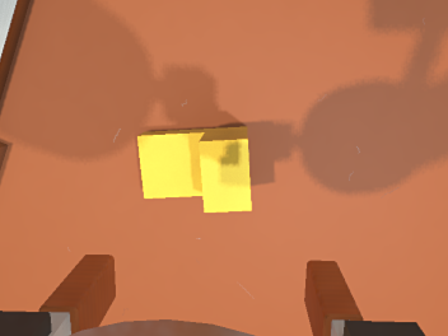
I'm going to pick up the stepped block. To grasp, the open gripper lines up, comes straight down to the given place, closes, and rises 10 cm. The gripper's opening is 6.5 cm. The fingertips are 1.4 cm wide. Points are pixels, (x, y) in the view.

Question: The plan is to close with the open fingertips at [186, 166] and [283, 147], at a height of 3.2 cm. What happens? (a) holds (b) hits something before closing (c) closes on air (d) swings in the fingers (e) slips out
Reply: a
